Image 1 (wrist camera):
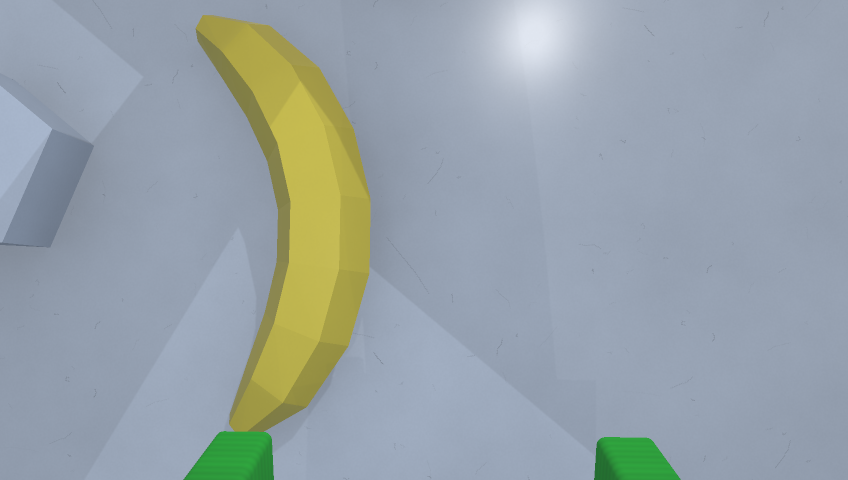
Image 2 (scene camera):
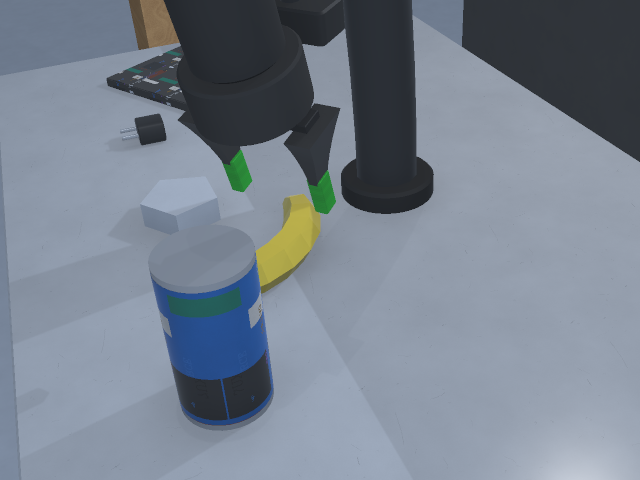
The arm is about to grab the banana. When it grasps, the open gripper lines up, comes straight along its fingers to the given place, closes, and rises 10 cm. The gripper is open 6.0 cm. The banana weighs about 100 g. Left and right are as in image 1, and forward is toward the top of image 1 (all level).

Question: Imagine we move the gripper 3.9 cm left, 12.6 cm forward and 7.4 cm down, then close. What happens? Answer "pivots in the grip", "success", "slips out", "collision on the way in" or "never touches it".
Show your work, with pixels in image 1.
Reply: Open fingertips: [231, 17] and [405, 17]
Their height above the table: 3.7 cm
Way in: clear.
Between the pads: nothing. They close 1.2 cm short of it.
Answer: never touches it

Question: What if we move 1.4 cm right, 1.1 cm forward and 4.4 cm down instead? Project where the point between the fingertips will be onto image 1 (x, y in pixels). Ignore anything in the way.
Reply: [484, 371]

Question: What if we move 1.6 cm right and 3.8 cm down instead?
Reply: [496, 418]

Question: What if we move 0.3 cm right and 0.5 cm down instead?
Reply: [450, 458]

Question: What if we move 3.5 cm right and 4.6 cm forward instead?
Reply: [615, 222]
